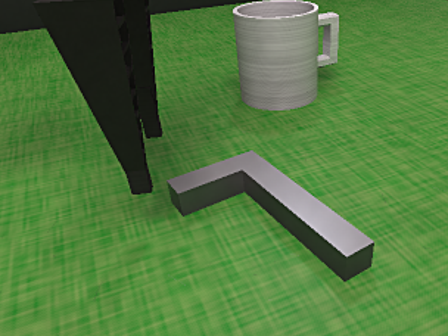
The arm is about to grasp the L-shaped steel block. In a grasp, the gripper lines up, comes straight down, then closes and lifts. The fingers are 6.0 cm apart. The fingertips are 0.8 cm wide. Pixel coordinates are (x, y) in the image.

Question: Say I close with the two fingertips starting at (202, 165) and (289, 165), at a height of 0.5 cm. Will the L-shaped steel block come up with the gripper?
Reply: No.
